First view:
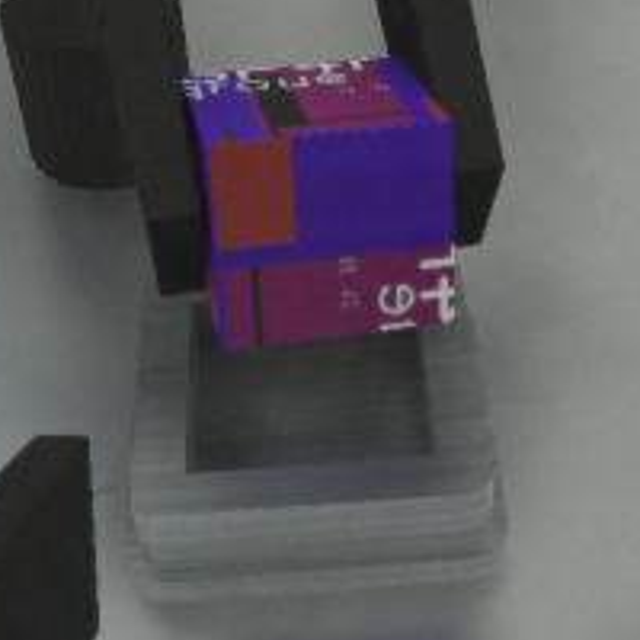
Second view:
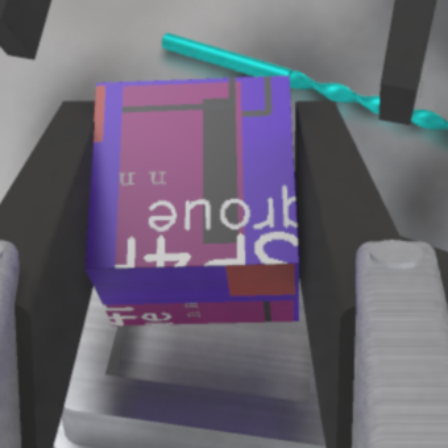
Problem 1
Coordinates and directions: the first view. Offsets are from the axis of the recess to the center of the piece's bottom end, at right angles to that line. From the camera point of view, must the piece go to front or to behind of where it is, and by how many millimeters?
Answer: To behind, 1 mm

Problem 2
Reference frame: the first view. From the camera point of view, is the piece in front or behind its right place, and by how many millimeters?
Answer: In front, 1 mm

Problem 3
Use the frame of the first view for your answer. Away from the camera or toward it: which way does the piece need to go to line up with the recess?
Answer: away

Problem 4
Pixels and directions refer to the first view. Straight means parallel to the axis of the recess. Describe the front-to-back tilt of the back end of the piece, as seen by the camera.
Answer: Leaning away from the camera

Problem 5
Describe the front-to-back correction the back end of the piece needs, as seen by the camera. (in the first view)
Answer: Leaning toward the camera

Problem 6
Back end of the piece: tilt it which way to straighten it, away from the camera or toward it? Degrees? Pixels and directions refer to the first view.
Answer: Toward the camera, 18°

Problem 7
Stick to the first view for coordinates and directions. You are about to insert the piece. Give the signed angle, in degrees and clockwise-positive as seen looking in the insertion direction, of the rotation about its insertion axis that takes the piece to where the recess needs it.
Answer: +8°

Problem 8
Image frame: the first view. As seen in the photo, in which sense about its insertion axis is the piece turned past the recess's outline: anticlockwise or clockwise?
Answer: anticlockwise

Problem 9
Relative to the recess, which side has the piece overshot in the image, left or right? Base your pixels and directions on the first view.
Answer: Right

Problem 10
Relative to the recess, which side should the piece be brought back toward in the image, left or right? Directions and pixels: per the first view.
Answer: Left
